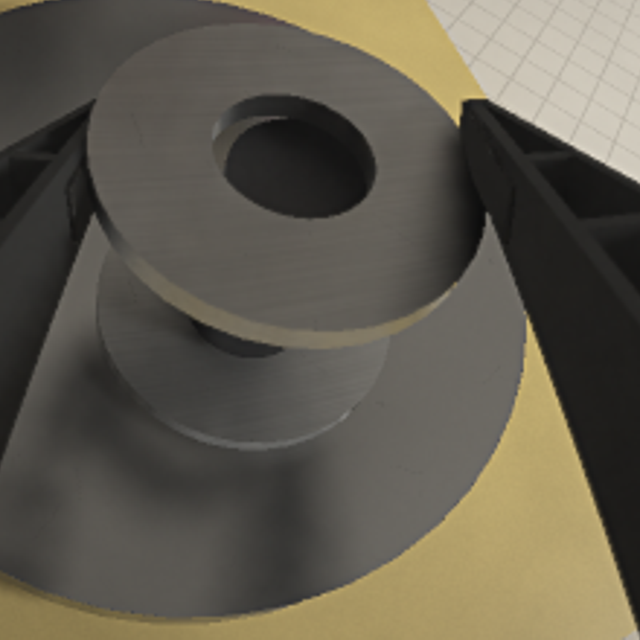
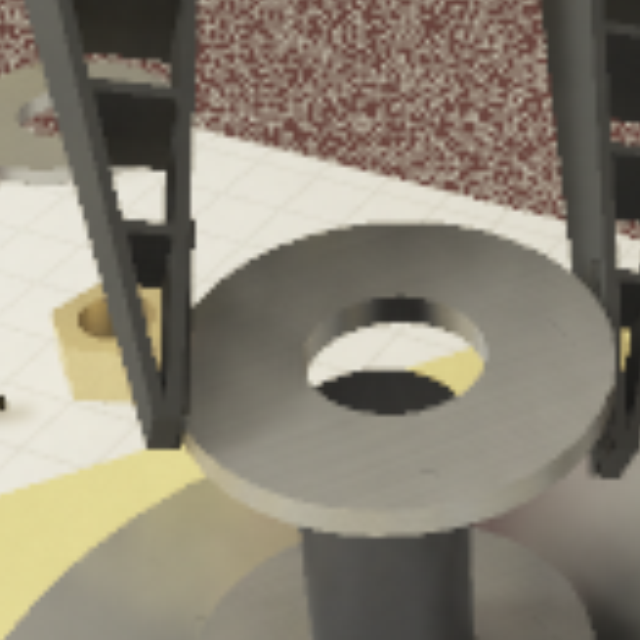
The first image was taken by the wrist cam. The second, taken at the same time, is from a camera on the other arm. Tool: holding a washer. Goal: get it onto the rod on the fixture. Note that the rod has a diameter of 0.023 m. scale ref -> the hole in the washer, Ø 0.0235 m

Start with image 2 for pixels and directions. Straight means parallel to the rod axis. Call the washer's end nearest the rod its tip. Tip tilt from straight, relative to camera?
4° away from the camera.
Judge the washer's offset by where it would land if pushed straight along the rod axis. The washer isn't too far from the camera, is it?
Yes, it is.
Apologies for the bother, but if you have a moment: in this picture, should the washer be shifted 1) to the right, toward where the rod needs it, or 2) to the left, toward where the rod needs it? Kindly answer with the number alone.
2
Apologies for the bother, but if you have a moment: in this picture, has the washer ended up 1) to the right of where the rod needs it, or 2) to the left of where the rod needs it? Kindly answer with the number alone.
1
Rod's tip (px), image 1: (301, 175)
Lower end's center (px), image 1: (287, 173)
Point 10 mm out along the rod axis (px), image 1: (319, 133)
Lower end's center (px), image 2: (396, 380)
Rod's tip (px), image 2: (377, 421)
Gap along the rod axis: 3.9 mm
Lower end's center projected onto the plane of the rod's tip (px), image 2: (398, 404)
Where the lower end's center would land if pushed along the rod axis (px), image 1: (281, 189)
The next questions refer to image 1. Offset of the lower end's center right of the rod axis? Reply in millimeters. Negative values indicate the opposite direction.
-2.0
